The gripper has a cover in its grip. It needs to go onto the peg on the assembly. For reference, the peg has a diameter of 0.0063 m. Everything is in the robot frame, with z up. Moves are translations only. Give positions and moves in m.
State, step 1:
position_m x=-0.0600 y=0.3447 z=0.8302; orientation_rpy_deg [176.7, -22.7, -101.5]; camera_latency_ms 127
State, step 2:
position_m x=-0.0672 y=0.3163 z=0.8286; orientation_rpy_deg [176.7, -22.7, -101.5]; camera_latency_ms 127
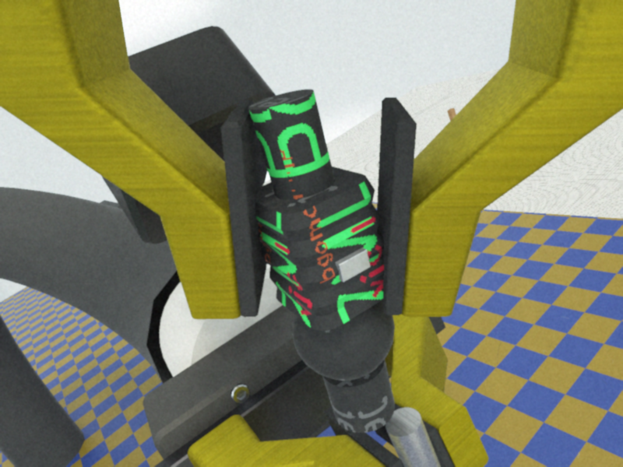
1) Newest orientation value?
[176.7, -22.7, -101.5]
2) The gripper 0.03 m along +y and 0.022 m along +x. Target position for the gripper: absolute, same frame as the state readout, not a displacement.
x=-0.0452 y=0.3463 z=0.8286
